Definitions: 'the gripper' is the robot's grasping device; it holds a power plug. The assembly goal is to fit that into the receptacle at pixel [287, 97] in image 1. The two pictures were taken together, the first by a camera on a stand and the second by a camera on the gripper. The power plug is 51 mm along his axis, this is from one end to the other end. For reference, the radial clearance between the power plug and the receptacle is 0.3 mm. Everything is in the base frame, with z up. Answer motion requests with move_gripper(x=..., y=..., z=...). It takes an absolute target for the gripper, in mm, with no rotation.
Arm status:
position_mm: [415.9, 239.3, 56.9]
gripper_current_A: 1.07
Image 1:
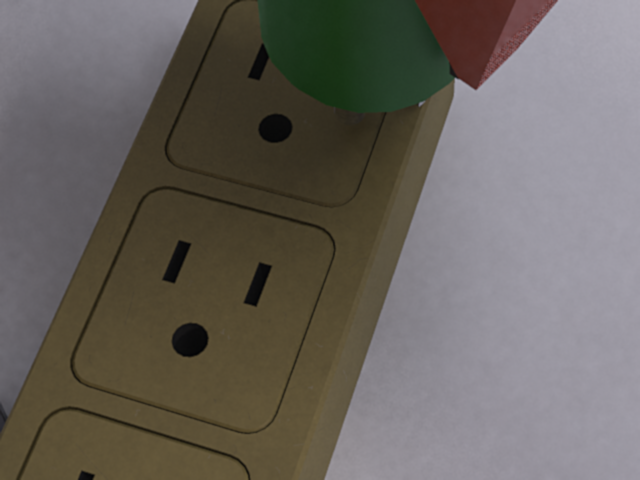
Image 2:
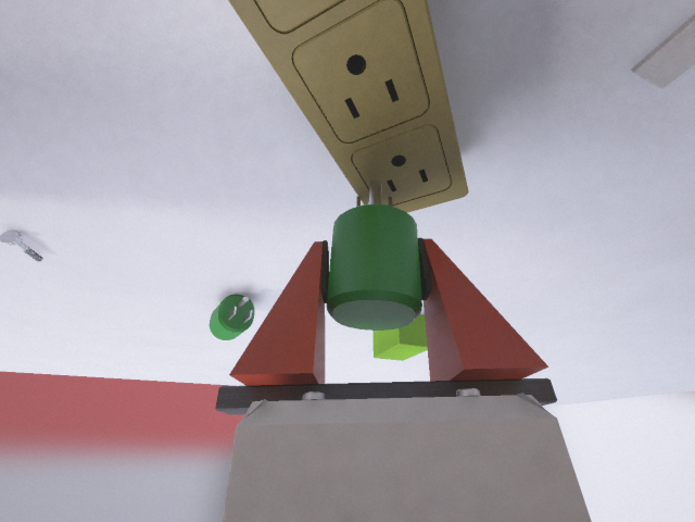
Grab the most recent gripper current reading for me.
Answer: 1.07 A

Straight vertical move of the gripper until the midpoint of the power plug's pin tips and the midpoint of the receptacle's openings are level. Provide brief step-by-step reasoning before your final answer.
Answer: Now at [415.9, 239.3, 56.9]
Move by [0.0, 0.0, -1.9]
x: 415.9 + 0.0 = 415.9
y: 239.3 + 0.0 = 239.3
z: 56.9 - 1.9 = 55.0
=> move_gripper(x=415.9, y=239.3, z=55.0)
